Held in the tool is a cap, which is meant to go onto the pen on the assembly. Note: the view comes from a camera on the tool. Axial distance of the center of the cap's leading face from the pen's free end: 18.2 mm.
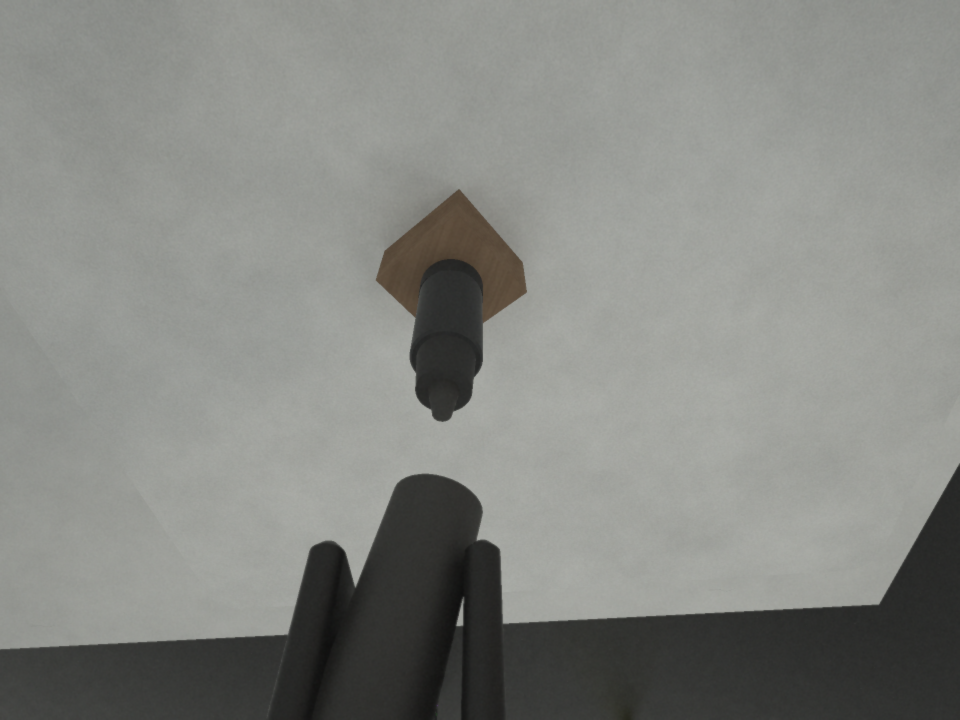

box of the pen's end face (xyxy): [431, 406, 452, 421]
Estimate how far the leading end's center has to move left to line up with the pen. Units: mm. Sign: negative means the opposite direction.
0.5
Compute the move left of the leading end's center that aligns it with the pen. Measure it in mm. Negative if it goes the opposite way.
0.5
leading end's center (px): [438, 502]
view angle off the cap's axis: 56°
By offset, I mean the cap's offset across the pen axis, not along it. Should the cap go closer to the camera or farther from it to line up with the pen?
Closer
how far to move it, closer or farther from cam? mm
closer, 4.8 mm
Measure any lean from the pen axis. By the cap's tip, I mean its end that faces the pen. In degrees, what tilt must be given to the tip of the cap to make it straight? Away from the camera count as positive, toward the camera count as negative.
+5°
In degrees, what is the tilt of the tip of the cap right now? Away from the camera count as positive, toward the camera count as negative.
-5°
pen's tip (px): [442, 414]
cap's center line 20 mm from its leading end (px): [404, 610]
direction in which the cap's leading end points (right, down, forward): [0.20, -0.63, 0.75]
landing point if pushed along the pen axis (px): [443, 432]
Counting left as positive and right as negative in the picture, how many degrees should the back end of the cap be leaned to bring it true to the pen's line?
-11°
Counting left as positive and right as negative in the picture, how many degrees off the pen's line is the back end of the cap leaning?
11°
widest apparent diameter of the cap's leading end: 92 px
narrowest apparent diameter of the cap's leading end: 53 px
